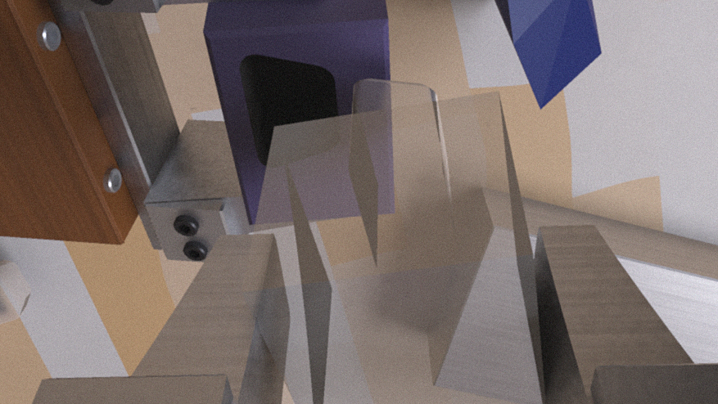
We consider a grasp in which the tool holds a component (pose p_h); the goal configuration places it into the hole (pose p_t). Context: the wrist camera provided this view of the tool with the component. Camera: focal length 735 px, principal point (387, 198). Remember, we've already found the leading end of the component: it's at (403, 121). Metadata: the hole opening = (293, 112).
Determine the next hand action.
Tilt the component's back end 4° right and 4° to the far side, pivoting on its tip. Twist it 9° clockwise, as seen from its back end. Shift the component 18.3 mm left and 1.3 mm to the far side. Then push it straight in.
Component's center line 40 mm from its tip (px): (408, 306)
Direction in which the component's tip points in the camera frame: [0.00, -0.66, 0.75]
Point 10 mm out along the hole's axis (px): (292, 150)
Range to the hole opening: 12.8 cm
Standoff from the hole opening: 5.7 mm
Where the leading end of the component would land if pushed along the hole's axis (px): (400, 100)
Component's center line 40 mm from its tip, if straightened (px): (433, 318)
